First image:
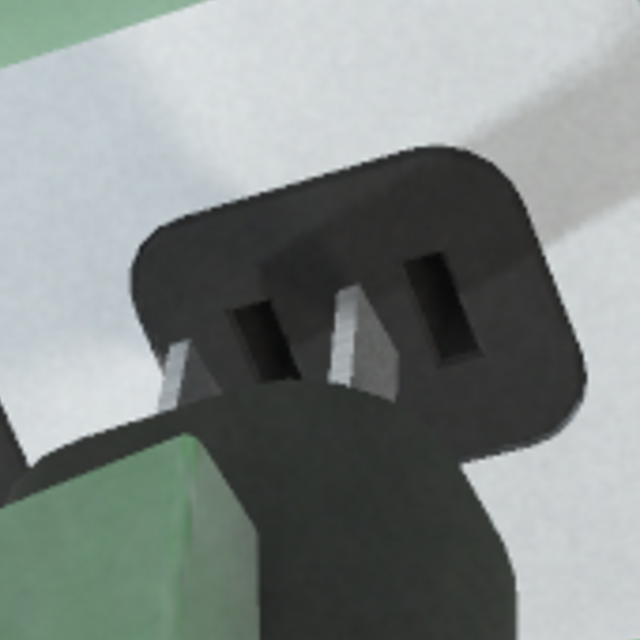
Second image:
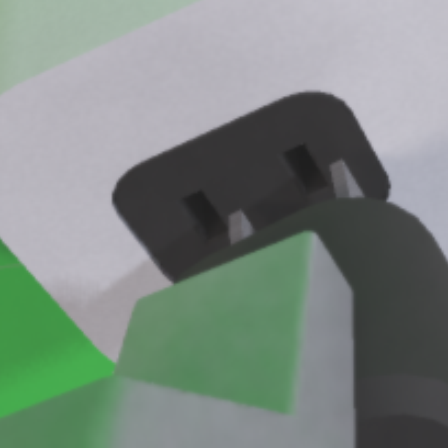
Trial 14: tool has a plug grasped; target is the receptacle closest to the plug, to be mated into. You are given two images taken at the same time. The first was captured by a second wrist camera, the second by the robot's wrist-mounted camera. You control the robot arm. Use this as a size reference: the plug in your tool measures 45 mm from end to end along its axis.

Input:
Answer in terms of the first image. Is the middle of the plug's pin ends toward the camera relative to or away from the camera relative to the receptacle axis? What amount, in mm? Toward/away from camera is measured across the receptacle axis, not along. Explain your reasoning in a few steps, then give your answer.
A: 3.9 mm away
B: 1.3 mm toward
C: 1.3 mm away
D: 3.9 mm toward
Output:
The first image: tip at (283, 346), receptacle at (354, 332)
The second image: tip at (297, 205), receptacle at (255, 195)
Let g be the gap along the axis, d the offset away from the first image's camera, and s the offset to the right in the first image
s ≈ -4.3 mm
In the first image it looks 2.3 mm out along the axis: 0.49 g + 0.87 d + 0.03 s = 2.3
In the second image it looks 2.2 mm out along the axis: 0.72 g - 0.65 d - 0.25 s = 2.2
Solving: g = 2.7 mm, d = 1.3 mm
So: C
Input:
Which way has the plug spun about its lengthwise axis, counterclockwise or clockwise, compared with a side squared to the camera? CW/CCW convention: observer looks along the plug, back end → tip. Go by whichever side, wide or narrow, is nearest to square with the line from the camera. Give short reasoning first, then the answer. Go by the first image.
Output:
Across its tip, its midline runs from (191, 376) to (378, 315)
Square to the camera, that would run from (180, 331) to (387, 361)
So it's rolled about 32° counterclockwise
So: Counterclockwise
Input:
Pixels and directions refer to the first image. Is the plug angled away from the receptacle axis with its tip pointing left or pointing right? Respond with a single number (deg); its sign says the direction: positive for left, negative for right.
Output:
7
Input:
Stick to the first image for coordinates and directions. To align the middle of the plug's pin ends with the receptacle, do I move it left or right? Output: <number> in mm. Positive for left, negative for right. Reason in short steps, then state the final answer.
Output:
Tip at (283, 346), receptacle at (354, 332)
Gap along the axis ≈ 2.7 mm
Pushed straight in, it lands at (290, 327)
Its miss has a component of 62.1 px left
Scale that way ≈ 14.58 px/mm
Offset = 62.1 / 14.58 = 4.3 mm
So: -4.3
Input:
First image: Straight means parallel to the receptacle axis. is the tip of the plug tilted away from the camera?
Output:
no
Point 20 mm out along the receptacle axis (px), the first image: (308, 494)
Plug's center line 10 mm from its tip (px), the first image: (270, 450)
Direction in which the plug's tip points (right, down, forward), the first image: [0.11, -0.45, 0.89]
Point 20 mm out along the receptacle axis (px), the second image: (284, 339)
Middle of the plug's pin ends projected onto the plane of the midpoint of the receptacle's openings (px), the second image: (293, 188)
